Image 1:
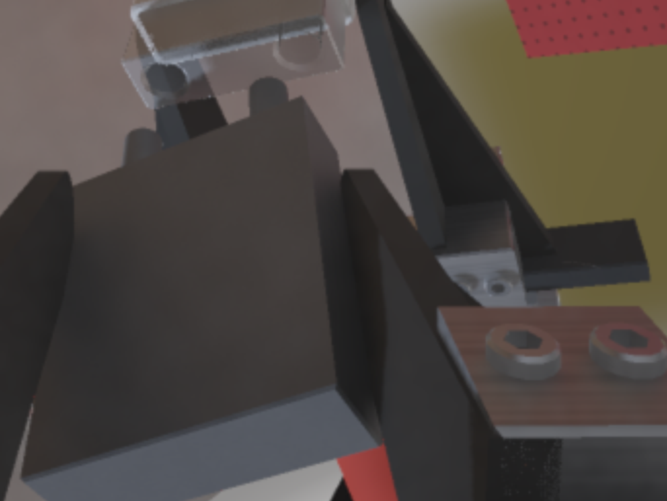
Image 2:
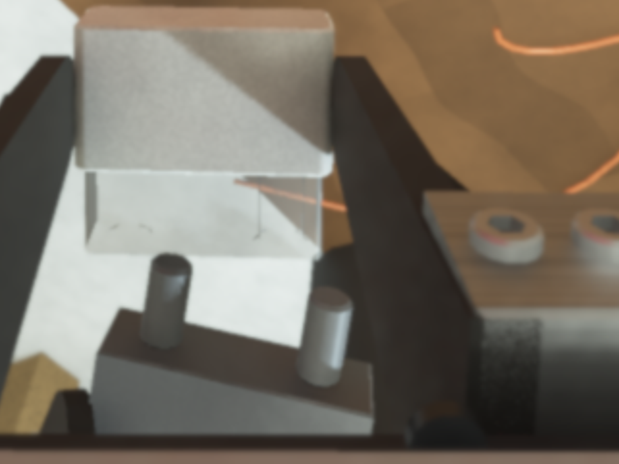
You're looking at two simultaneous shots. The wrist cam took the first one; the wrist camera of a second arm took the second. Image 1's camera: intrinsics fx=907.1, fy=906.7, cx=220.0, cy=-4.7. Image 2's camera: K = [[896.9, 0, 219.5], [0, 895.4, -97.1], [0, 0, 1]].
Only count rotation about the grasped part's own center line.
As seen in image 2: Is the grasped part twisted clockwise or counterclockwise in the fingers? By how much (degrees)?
Clockwise, 27°
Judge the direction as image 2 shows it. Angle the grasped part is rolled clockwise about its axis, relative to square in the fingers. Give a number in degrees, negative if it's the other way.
27
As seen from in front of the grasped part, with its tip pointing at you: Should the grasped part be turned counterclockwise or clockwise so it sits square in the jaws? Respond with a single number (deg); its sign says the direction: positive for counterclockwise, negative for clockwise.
27
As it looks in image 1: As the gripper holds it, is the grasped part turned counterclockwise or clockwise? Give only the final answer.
Counterclockwise
